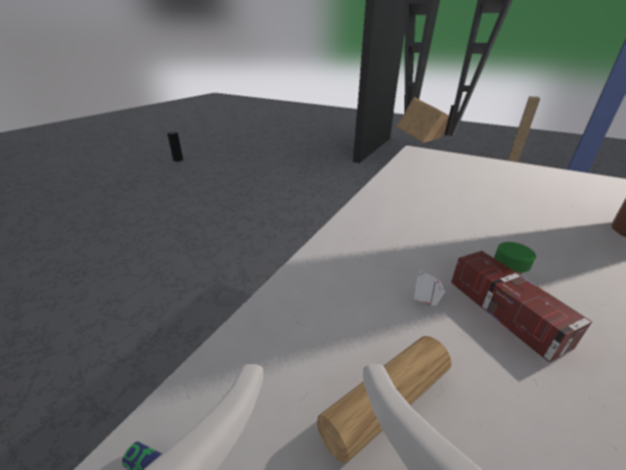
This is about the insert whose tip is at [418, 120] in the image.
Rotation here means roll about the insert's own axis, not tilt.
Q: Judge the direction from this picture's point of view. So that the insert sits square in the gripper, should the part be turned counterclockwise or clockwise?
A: Counterclockwise
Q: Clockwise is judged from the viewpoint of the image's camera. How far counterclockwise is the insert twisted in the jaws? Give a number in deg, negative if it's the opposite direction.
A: -22.2
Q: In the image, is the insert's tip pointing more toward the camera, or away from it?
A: Toward
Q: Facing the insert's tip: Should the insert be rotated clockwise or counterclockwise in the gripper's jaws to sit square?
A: Counterclockwise
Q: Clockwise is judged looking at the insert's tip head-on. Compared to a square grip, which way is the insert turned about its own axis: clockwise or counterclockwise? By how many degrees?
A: 22.2° clockwise
